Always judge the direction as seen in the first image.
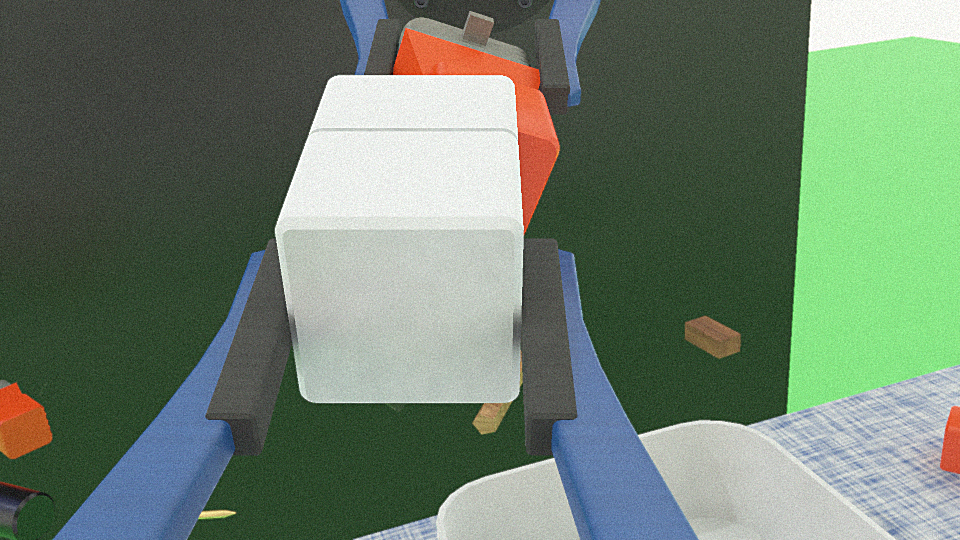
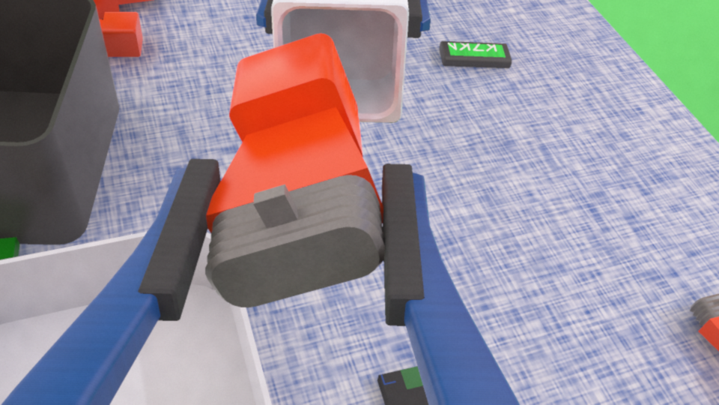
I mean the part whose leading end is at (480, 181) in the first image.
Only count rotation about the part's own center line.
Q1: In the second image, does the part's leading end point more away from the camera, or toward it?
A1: away

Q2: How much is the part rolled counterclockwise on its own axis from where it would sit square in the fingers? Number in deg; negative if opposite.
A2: -19.3

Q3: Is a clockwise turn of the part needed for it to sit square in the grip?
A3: no
